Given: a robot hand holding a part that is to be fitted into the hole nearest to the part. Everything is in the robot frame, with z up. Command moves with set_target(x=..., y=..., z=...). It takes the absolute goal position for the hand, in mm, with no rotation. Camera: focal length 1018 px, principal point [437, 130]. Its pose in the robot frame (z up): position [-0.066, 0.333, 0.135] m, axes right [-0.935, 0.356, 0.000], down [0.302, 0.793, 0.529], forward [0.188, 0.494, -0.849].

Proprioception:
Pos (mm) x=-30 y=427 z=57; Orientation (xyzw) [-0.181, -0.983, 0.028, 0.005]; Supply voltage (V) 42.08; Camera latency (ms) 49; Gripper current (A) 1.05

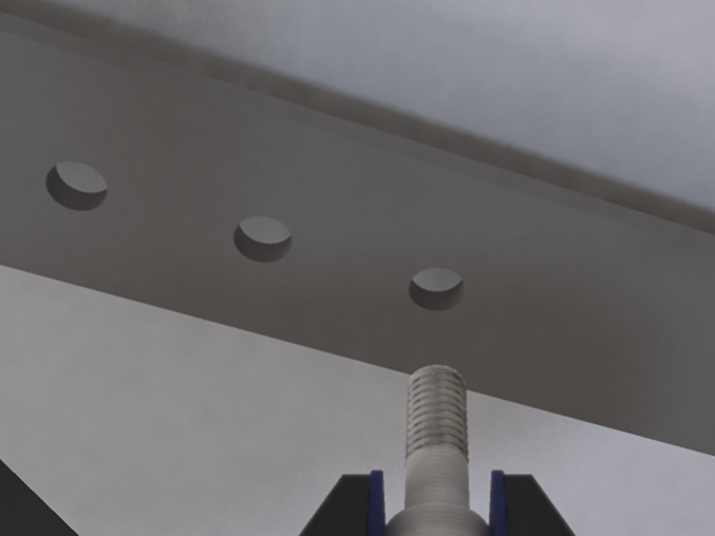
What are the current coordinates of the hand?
x=-30 y=427 z=57
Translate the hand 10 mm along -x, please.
set_target(x=-40, y=427, z=57)
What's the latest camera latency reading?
49 ms
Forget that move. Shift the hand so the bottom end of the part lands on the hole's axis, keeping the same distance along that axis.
set_target(x=-30, y=427, z=57)
